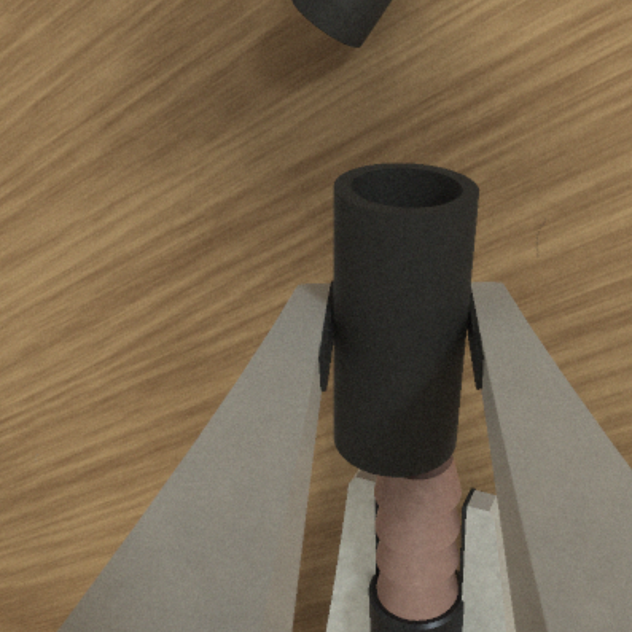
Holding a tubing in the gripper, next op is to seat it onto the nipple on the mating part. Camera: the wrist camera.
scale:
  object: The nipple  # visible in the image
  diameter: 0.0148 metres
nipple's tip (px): x=417, y=456
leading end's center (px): x=395, y=437
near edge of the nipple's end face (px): x=418, y=479
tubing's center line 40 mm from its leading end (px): x=405, y=205
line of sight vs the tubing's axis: 52°
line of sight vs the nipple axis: 51°
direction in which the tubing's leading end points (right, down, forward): [-0.04, 0.88, 0.48]
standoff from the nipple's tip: 4 mm
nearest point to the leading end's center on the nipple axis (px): x=417, y=435
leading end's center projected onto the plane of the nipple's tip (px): x=395, y=458

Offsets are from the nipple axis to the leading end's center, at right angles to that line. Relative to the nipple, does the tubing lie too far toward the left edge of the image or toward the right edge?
It lies too far toward the left edge.

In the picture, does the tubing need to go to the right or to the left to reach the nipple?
It needs to go to the right.

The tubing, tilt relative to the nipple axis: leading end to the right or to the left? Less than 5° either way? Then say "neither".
neither

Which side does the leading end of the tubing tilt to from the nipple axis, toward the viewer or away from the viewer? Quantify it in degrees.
away, 1°

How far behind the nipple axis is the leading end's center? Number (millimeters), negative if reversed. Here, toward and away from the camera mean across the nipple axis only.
0
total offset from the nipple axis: 4 mm
